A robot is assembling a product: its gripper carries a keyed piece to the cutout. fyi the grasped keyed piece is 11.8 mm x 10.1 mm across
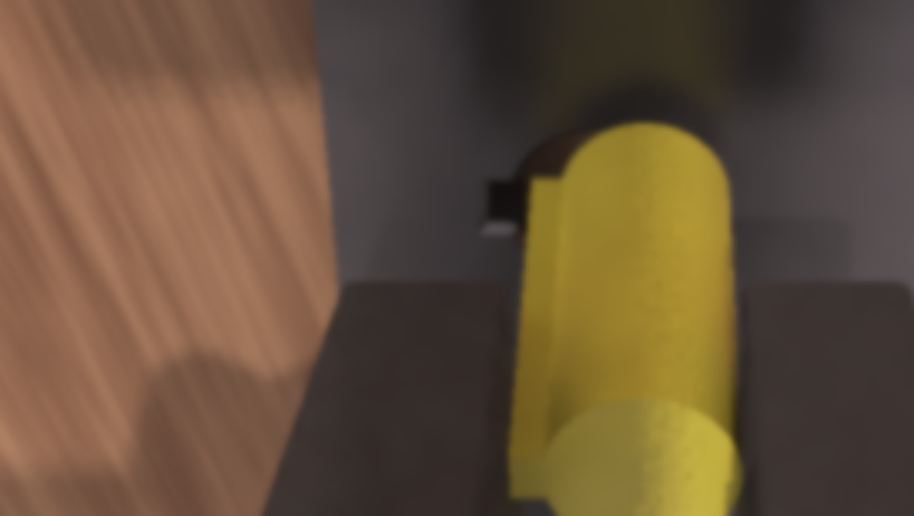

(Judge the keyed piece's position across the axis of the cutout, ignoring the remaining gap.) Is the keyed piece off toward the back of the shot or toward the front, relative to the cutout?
Toward the front
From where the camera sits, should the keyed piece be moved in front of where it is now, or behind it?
behind
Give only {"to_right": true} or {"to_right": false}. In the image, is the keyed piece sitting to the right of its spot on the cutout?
{"to_right": true}
